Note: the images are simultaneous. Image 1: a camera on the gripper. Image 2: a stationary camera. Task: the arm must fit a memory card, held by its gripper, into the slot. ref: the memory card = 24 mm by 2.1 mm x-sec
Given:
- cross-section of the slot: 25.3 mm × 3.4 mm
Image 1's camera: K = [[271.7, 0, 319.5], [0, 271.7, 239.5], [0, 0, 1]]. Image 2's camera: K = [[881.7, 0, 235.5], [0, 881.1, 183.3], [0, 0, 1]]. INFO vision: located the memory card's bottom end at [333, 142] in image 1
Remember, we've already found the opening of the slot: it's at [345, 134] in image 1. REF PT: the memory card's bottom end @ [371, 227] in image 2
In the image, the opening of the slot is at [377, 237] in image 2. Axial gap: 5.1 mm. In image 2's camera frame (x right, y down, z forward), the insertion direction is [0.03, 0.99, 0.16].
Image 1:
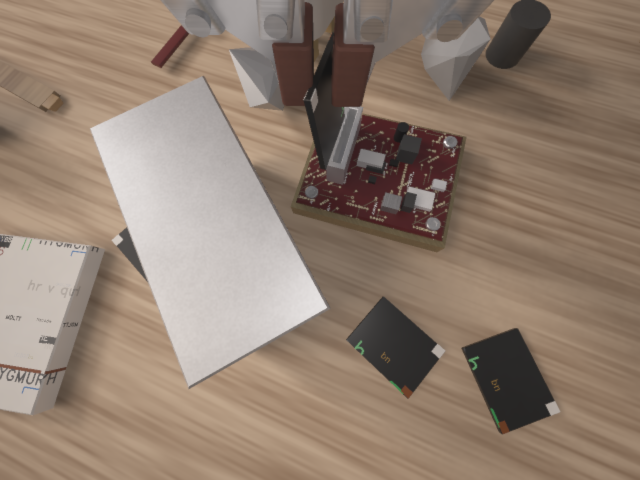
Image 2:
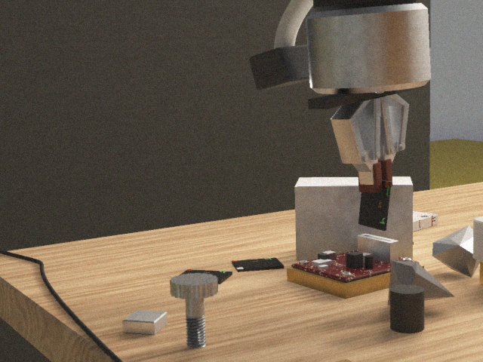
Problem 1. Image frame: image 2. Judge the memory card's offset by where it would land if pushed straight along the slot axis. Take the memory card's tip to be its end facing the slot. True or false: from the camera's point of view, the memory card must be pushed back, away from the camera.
False
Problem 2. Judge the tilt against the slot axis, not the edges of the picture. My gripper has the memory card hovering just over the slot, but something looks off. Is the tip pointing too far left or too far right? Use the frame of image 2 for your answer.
Too far left.
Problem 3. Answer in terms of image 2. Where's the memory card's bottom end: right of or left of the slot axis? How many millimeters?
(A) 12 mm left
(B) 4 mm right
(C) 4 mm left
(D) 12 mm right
C
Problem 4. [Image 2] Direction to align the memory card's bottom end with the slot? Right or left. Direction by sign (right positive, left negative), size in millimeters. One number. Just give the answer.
4
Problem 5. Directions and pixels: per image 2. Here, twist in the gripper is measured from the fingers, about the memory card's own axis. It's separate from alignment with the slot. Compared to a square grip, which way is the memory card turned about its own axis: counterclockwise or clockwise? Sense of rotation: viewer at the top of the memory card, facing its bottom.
Clockwise
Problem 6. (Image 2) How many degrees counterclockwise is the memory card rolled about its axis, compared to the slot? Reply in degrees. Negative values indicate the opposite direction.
-1
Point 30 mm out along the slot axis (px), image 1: [350, 71]
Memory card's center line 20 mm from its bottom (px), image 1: [326, 100]
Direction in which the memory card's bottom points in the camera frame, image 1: [0.14, 0.31, 0.94]
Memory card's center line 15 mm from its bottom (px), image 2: [374, 204]
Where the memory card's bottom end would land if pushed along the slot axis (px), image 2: [371, 235]
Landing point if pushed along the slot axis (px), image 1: [332, 150]
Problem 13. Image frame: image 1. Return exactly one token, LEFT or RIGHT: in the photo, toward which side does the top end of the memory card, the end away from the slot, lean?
LEFT
